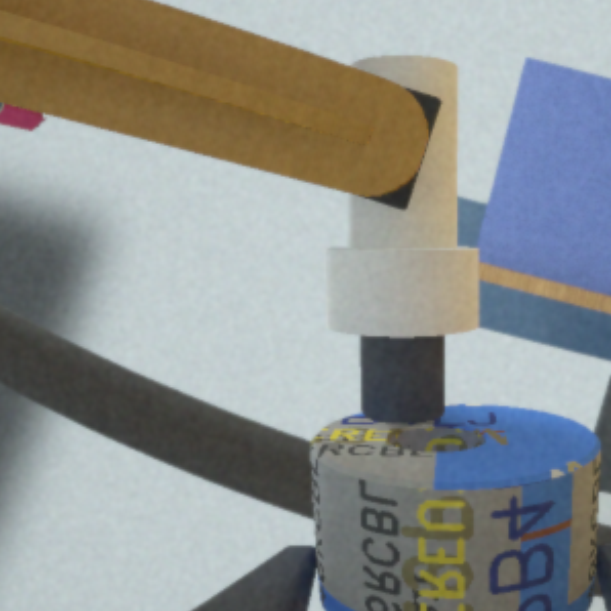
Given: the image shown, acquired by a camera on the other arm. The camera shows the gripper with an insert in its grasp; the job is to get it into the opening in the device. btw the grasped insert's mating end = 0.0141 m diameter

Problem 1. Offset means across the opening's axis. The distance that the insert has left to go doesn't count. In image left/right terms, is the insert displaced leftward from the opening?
Yes

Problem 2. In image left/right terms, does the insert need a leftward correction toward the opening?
No

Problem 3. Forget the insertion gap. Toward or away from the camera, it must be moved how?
Toward the camera

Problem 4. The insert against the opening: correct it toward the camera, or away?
toward the camera

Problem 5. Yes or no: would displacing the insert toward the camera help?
Yes
